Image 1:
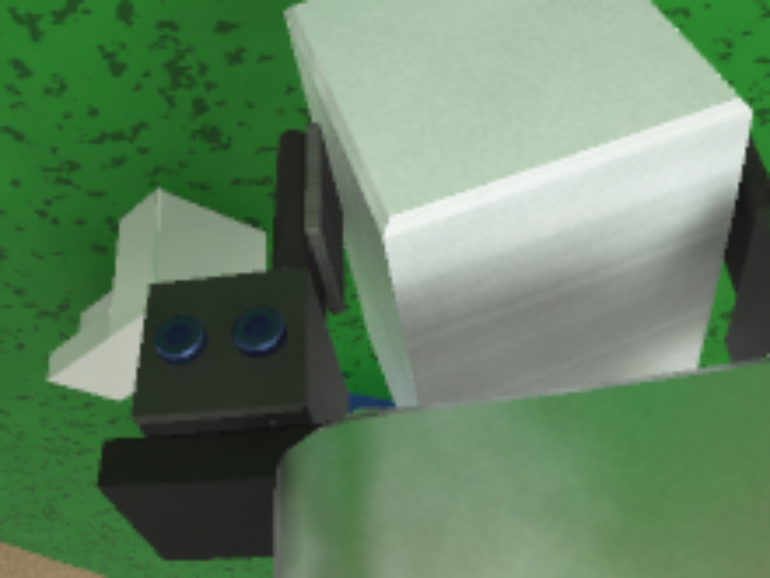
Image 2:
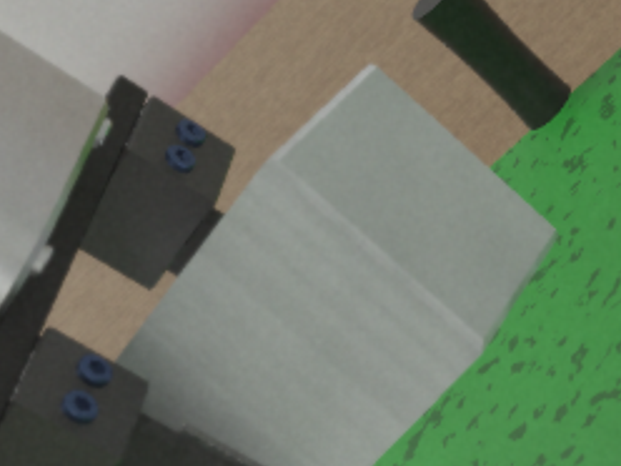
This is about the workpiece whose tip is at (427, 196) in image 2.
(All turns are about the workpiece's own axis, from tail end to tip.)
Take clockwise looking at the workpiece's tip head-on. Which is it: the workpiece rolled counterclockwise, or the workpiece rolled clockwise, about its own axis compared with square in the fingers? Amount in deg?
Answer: 16° clockwise
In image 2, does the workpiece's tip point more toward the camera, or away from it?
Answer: toward
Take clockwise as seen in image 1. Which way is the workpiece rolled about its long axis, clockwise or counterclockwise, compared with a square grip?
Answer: counterclockwise
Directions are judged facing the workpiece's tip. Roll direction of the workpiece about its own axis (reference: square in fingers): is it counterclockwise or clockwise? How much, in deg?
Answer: 16° clockwise
